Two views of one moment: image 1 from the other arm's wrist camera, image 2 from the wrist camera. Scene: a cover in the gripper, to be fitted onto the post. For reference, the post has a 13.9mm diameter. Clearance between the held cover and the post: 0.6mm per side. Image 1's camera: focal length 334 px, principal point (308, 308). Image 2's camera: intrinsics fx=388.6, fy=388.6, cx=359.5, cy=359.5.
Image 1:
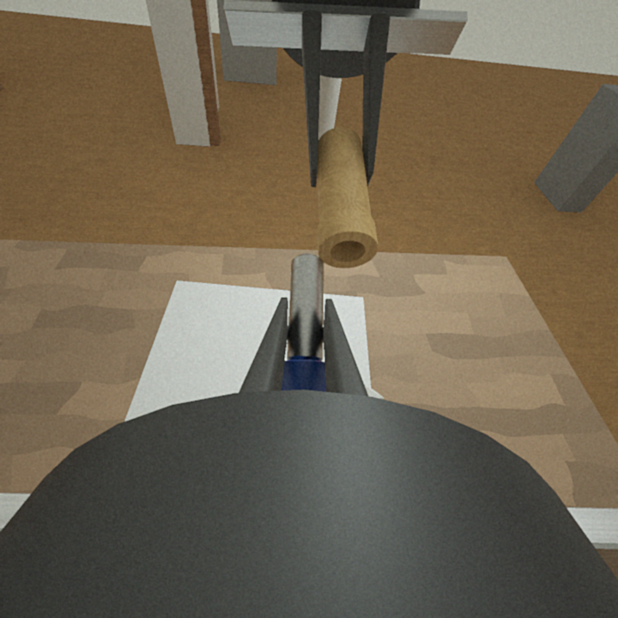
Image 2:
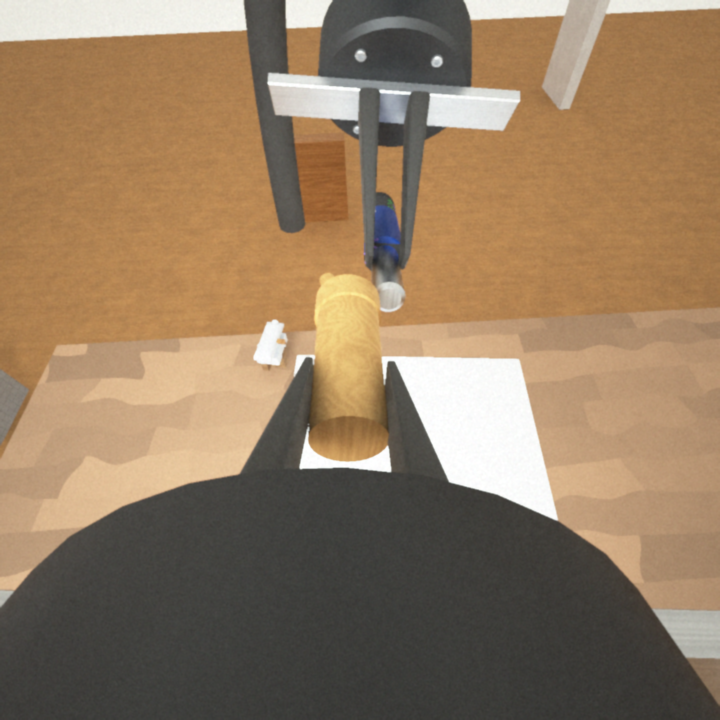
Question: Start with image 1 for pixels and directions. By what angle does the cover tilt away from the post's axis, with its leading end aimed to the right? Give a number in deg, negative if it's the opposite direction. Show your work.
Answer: Leading end at (347, 251)
50 mm back along its center line: (340, 170)
If it were straight, that would be at (346, 160)
The difference has a component of 5.0 px to the left
At about 2.05 px/mm, that's 5.0 / 2.05 = 2.4 mm
Its rear end leans asin(2.4 / 50) = 3° that way, so its leading end points to the right
Final answer: 3

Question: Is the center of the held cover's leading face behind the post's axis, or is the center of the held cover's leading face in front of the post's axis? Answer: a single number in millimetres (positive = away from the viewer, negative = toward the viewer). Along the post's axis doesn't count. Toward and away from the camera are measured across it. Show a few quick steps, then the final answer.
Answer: Image 1: leading end at (347, 251), post at (307, 259)
Image 2: leading end at (347, 301), post at (389, 299)
Let g be the gap along the axis, d the offset away from image 1's camera, and s the offset to the right in image 1
s ≈ 17.1 mm
In image 1 it looks 3.6 mm out along the axis: 0.88 g - 0.47 d + 0.03 s = 3.6
In image 2 it looks -1.3 mm out along the axis: 0.48 g + 0.85 d - 0.23 s = -1.3
Solving: g = 4.0 mm, d = 0.9 mm
Final answer: 0.9

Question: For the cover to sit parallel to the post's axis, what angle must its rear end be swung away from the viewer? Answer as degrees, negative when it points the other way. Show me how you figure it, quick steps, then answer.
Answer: Leading end at (347, 251)
50 mm back along its center line: (340, 170)
If it were straight, that would be at (346, 160)
The difference has a component of 9.8 px away from the viewer
At about 1.52 px/mm, that's 9.8 / 1.52 = 6.4 mm
Its rear end leans asin(6.4 / 50) = 7° that way, so its leading end points toward the viewer
Final answer: -7

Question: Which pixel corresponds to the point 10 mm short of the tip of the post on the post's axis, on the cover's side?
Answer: (308, 238)

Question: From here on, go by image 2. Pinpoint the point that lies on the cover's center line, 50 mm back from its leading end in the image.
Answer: (348, 395)

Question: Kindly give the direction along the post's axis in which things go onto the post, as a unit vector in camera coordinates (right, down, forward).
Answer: [0.01, -0.60, 0.80]

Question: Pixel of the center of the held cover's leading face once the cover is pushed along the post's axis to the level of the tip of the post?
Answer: (348, 296)

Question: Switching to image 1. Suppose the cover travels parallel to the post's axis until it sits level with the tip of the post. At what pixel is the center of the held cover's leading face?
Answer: (347, 260)

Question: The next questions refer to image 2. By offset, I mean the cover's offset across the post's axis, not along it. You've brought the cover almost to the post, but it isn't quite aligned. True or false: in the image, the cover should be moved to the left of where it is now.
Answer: False

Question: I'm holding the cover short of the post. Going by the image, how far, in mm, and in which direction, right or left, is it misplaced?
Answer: 17.0 mm, left
